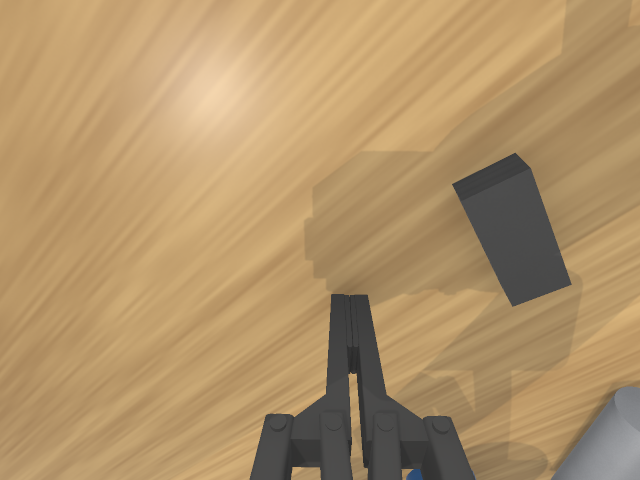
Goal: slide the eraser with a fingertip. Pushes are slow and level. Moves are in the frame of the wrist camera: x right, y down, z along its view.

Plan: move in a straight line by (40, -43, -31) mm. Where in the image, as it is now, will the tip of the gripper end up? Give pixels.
(480, 189)

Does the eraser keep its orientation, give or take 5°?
No.

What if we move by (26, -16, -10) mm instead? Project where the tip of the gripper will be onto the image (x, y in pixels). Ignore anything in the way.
(419, 271)
